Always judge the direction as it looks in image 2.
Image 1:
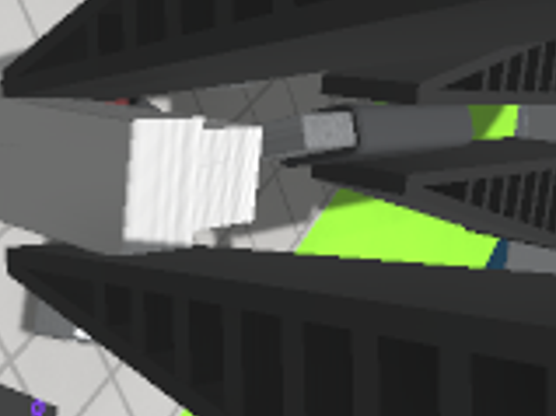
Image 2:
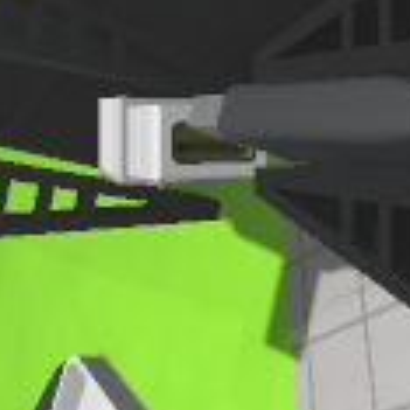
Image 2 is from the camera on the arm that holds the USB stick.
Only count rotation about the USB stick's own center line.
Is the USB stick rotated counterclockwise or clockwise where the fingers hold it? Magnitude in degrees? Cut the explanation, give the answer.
clockwise, 18°
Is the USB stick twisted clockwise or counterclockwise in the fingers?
clockwise
